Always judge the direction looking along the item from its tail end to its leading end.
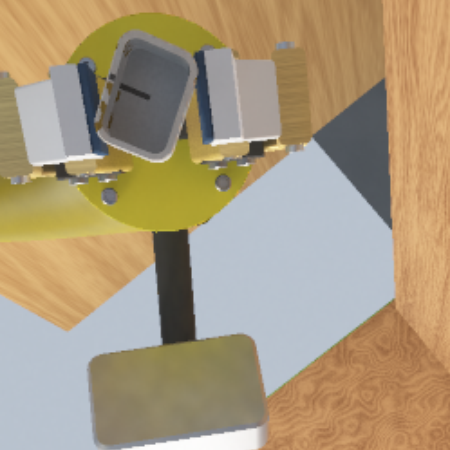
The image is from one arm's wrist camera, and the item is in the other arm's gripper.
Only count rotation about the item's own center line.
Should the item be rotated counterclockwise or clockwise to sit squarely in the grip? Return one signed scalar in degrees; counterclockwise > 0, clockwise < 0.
-27.4
